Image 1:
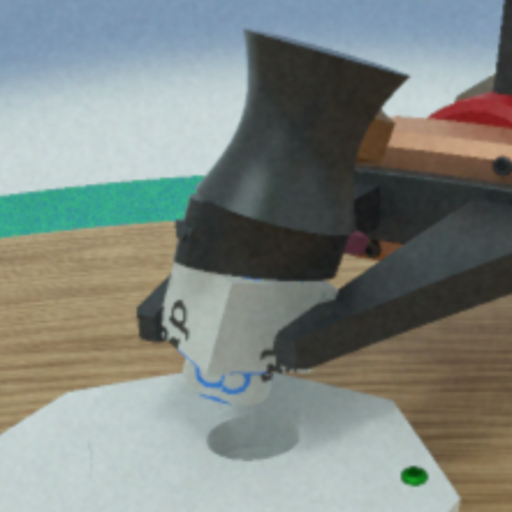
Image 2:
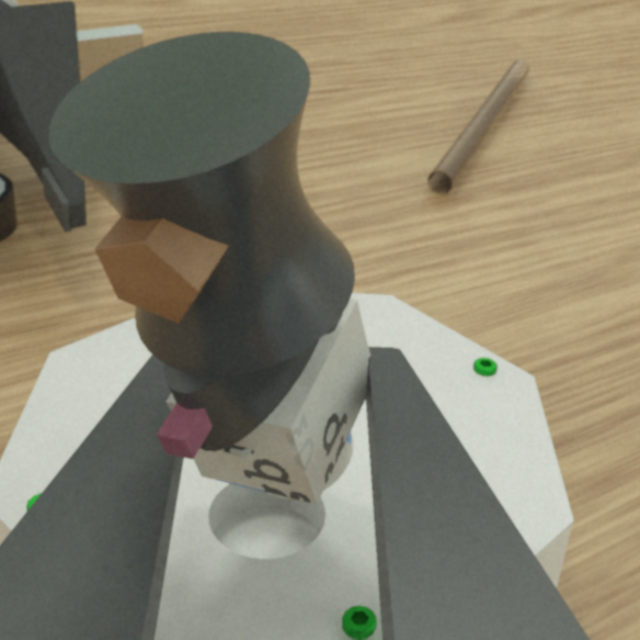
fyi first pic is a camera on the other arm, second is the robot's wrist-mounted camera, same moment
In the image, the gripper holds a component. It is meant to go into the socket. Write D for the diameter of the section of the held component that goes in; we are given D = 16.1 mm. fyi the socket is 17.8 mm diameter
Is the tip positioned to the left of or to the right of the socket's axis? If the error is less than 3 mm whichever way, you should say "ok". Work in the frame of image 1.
Left
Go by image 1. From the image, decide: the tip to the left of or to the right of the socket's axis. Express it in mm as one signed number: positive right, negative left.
-5
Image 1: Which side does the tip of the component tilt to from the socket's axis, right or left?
Left
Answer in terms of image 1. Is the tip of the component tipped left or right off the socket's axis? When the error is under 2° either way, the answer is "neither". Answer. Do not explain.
Left
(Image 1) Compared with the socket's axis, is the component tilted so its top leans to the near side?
No
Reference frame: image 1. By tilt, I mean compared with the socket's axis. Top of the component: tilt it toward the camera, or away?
Toward
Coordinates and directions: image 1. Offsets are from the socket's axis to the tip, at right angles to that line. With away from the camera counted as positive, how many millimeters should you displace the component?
-1 mm
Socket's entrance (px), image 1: (253, 436)
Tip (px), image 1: (224, 386)
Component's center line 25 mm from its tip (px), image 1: (260, 259)
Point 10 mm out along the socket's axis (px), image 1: (250, 389)
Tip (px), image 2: (301, 454)
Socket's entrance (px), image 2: (267, 513)
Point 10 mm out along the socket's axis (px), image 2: (269, 463)
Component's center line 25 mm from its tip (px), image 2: (263, 342)
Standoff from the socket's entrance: 10 mm
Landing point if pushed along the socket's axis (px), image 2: (298, 506)
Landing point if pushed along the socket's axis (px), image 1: (228, 435)
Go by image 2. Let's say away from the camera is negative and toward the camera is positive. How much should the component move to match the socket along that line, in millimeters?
+2 mm
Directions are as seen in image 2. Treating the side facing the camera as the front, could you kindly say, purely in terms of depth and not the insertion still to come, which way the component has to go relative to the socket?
Toward the front
